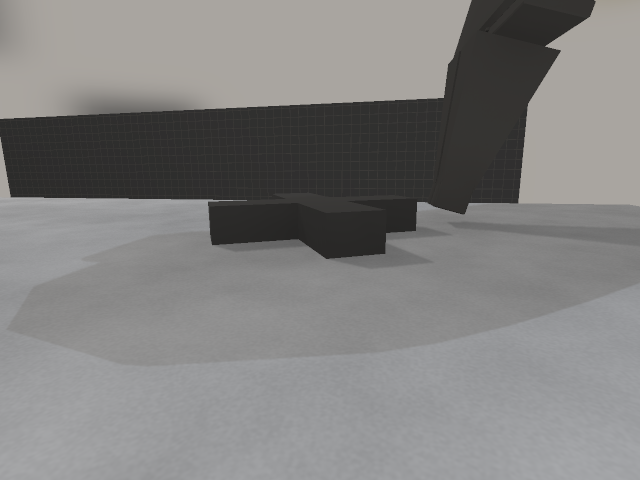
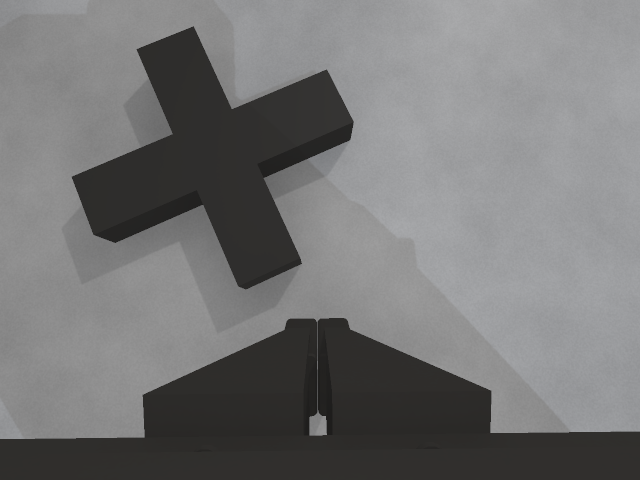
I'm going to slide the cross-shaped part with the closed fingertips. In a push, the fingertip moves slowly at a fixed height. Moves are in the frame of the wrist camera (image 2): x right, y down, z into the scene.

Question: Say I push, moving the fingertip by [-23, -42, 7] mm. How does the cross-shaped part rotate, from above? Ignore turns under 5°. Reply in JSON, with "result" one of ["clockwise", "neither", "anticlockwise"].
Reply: {"result": "neither"}

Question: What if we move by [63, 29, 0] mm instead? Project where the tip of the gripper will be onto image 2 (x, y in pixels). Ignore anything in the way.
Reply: [493, 424]

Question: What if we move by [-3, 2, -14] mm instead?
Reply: [308, 358]
